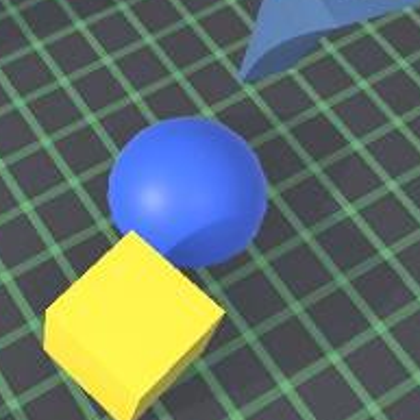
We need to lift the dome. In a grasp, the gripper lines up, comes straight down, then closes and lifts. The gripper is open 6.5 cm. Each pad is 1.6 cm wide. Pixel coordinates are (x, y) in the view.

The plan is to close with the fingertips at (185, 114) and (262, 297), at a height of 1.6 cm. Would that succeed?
No
